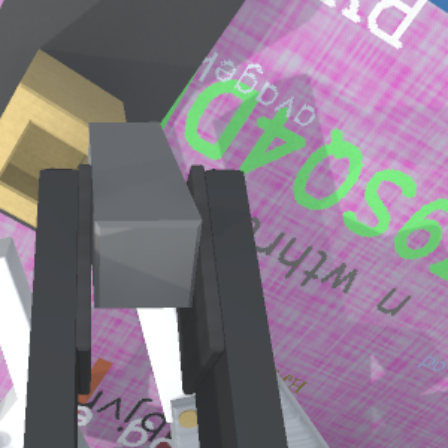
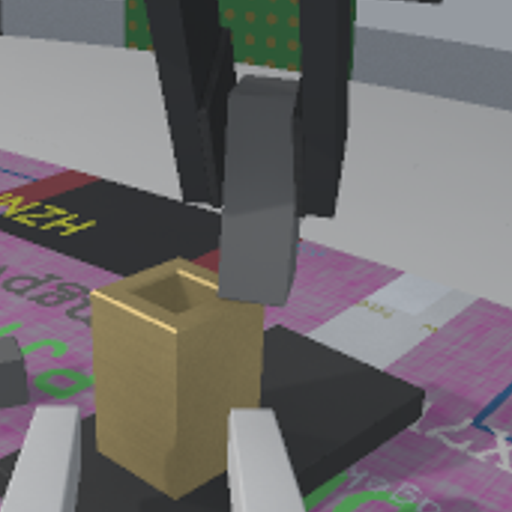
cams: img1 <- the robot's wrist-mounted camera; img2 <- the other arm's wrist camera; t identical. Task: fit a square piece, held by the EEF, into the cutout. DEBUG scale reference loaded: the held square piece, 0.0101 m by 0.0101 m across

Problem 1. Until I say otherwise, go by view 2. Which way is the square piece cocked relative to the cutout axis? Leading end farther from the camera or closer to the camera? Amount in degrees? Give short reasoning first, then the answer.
If it were straight, the square piece would be seen about 65° from end-on
It's seen about 63° from end-on
Its tail end leans 65 - 63 = 2° closer to the camera, so its leading end points farther from the camera
Answer: 2° farther
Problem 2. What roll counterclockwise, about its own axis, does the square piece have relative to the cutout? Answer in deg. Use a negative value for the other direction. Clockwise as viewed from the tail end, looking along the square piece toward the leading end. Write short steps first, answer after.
Across its leading end, its midline runs from [227, 285] to [286, 294]
Matched to the cutout, that would run from [234, 279] to [279, 300]
So it's rolled about 32° counterclockwise
Answer: +32
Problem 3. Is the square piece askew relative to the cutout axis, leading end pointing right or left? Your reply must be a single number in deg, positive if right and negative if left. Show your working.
Leading end at [256, 289]
30 mm back along its center line: [271, 98]
If it were straight, that would be at [265, 96]
The difference has a component of 5.9 px right
At about 7.24 px/mm, that's 5.9 / 7.24 = 0.8 mm
Its tail end leans asin(0.8 / 30) = 2° that way, so its leading end points left
Answer: -2
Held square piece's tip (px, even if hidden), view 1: [122, 154]
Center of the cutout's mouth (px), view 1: [45, 170]
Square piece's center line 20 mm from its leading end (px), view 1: [135, 214]
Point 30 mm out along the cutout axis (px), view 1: [21, 274]
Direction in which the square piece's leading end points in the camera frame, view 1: [-0.02, -0.51, 0.86]
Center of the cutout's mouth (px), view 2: [177, 290]
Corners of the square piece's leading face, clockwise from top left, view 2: [233, 273], [291, 281], [282, 307], [221, 298]
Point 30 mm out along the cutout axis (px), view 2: [179, 97]
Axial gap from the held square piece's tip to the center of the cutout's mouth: 0.4 mm
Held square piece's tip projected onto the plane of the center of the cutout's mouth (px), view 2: [256, 292]
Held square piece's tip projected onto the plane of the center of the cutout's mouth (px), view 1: [122, 153]
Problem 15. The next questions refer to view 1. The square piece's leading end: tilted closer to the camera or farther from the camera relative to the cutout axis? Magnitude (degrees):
1° closer
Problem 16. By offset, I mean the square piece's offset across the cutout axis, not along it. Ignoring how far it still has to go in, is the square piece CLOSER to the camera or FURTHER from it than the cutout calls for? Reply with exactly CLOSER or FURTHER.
CLOSER
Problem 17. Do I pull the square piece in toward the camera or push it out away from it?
Push it out away from the camera, 3.4 mm.
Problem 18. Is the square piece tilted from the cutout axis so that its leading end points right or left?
Left
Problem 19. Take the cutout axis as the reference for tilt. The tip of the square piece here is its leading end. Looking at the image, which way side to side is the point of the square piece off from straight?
Left
